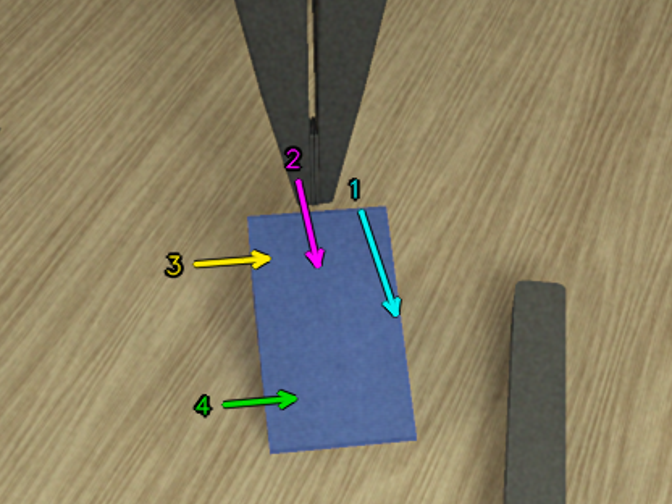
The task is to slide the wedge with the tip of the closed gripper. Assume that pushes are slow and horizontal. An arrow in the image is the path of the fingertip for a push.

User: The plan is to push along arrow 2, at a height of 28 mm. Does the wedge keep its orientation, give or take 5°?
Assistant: Yes

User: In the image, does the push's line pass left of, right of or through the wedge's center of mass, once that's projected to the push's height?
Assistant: Through it

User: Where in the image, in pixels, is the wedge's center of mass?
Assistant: (326, 316)

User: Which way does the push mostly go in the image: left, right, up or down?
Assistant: down

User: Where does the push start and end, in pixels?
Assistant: From (298, 181) to (317, 264)
